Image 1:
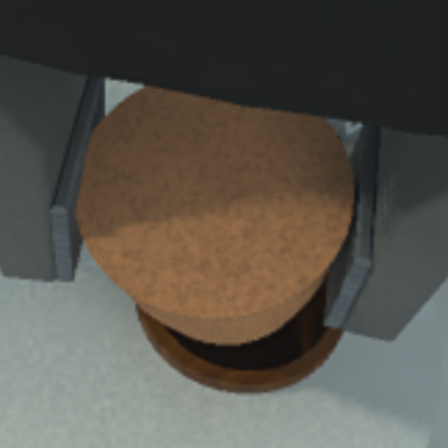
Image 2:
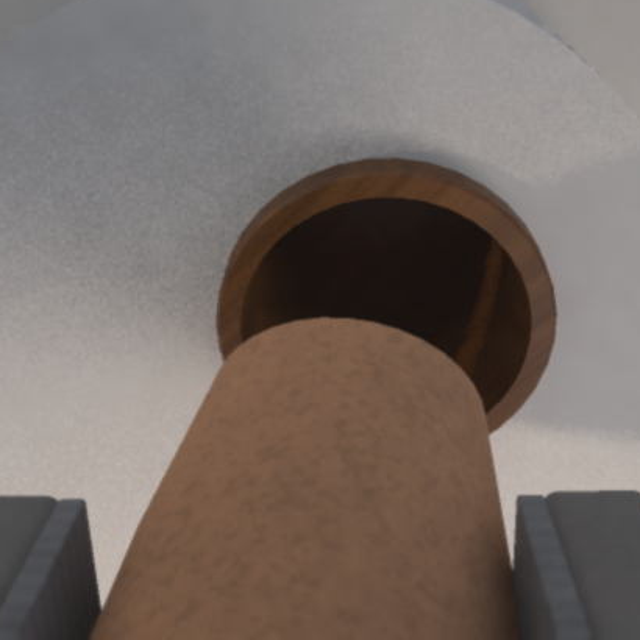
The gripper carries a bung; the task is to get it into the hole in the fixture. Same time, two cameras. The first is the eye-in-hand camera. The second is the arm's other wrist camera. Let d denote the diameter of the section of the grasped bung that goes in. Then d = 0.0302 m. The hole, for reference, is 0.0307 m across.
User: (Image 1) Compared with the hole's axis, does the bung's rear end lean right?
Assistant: No

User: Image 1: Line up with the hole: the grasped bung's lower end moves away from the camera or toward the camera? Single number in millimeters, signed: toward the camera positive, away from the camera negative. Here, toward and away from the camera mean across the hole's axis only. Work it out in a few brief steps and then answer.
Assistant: Image 1: leading end at [225, 262], hole at [244, 286]
Image 2: leading end at [346, 421], hole at [385, 332]
Let g be the gap along the axis, d the offset away from image 1's camera, and s the offset to the right in image 1
s ≈ -3.8 mm
In image 1 it looks 2.8 mm out along the axis: 0.44 g + 0.9 d + 0.03 s = 2.8
In image 2 it looks 8.2 mm out along the axis: 0.5 g - 0.86 d + 0.11 s = 8.2
Solving: g = 12.4 mm, d = -2.8 mm
=> -2.8

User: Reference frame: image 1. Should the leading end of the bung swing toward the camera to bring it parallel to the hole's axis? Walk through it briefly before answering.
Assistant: Leading end at [225, 262]
30 mm back along its center line: [214, 198]
If it were straight, that would be at [249, 158]
The difference has a component of 43.9 px toward the camera
At about 6.7 px/mm, that's 43.9 / 6.7 = 6.6 mm
Its rear end leans asin(6.6 / 30) = 13° that way, so its leading end points away from the camera
=> Yes

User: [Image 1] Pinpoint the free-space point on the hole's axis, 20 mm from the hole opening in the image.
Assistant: [260, 231]

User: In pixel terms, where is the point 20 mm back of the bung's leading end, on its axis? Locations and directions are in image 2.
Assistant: [315, 617]

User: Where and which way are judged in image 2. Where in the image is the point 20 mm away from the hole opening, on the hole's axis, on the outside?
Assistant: [391, 450]

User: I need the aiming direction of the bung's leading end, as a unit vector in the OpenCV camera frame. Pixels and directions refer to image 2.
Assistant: [0.12, -0.62, 0.78]

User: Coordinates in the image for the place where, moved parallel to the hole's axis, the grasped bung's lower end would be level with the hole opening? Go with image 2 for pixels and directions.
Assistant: [348, 353]

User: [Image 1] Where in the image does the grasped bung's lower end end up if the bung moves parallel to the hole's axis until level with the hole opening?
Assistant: [218, 295]
